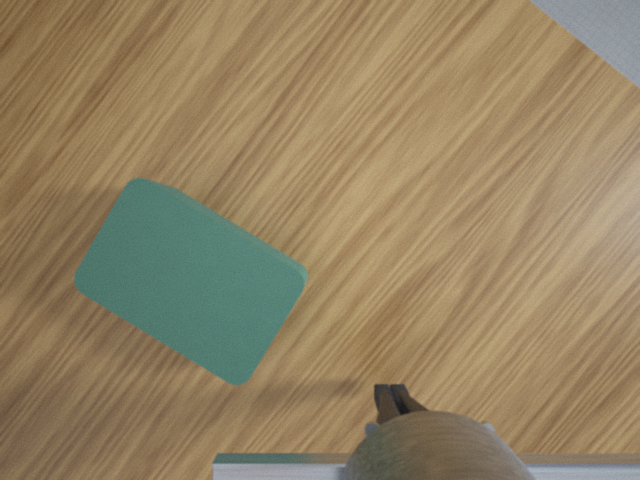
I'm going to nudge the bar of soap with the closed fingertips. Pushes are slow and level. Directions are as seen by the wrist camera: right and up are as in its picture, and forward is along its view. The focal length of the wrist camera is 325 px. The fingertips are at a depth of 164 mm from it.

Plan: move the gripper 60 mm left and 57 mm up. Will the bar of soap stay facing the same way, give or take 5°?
No

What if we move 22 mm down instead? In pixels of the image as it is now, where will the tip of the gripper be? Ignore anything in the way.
[389, 434]

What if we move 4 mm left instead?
[380, 391]

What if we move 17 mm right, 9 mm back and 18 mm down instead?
[428, 438]
